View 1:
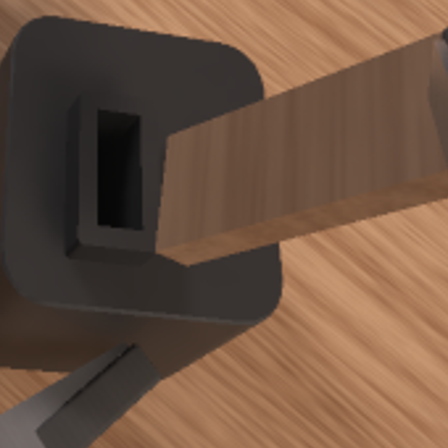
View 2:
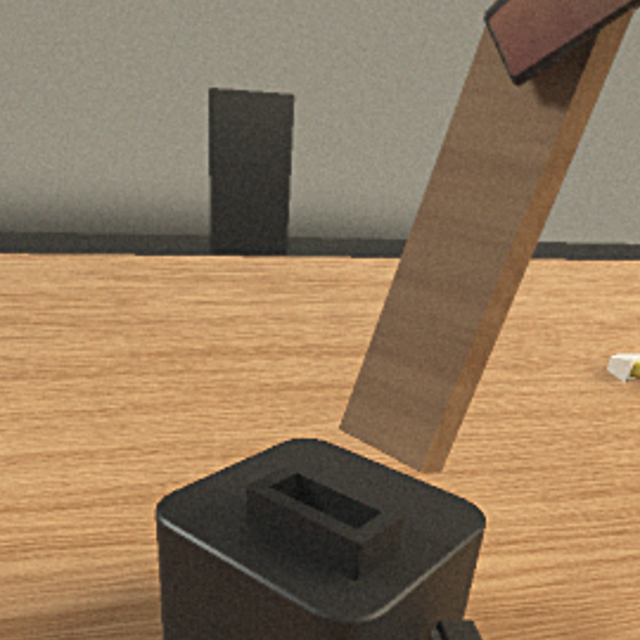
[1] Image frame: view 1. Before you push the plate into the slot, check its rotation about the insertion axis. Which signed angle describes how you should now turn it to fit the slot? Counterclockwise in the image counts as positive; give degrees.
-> +8°

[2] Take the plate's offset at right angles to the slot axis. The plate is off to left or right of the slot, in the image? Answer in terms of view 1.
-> Right

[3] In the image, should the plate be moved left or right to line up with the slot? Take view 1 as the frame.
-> Left

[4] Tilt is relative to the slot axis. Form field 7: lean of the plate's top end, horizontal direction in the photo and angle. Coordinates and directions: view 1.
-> Right, 20°

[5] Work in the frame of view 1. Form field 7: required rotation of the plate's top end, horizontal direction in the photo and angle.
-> Left, 20°

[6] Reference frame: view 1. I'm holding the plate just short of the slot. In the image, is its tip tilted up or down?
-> Up

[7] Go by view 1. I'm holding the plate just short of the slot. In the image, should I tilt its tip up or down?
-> Down

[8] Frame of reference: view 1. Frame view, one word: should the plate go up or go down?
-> up

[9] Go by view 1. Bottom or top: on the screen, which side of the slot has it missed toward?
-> bottom
